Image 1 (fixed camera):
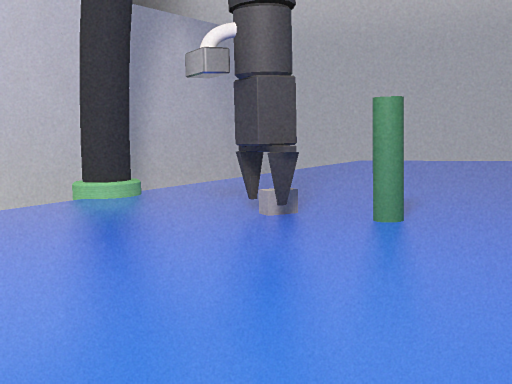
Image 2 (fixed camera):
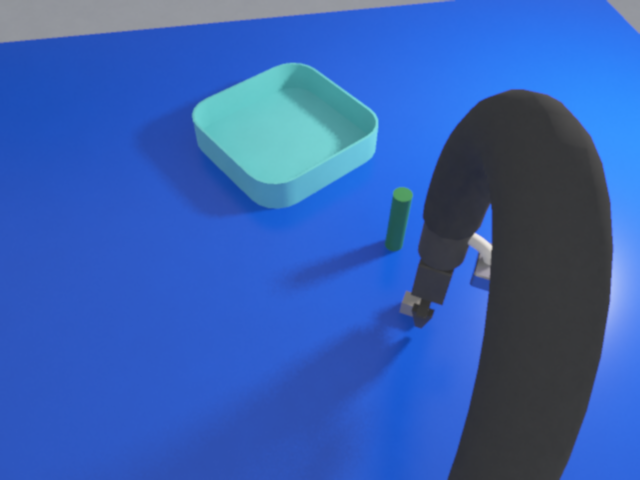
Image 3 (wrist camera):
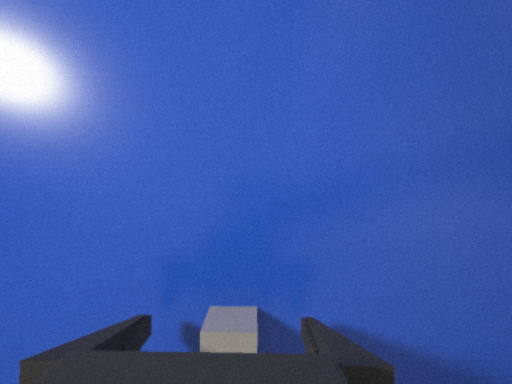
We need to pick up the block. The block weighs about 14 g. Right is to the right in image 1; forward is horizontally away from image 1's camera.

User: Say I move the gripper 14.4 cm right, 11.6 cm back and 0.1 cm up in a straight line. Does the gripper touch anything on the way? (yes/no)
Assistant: yes
